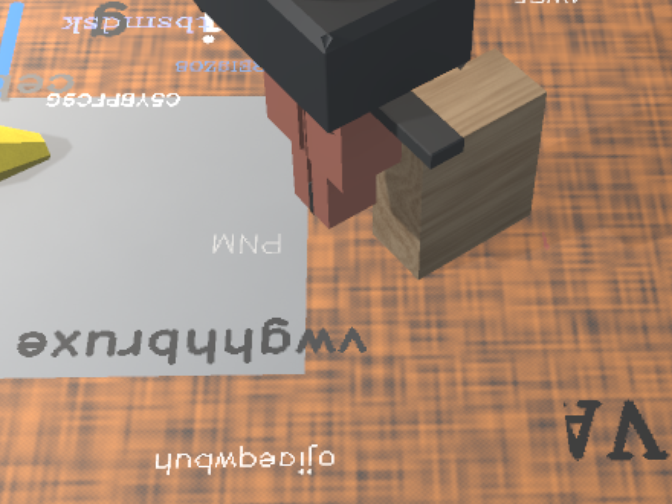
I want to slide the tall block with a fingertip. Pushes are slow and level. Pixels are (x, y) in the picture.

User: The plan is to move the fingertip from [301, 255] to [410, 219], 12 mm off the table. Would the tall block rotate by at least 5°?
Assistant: No.

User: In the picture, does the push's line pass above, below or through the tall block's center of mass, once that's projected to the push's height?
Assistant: Through it

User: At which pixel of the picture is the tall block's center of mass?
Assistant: [456, 165]
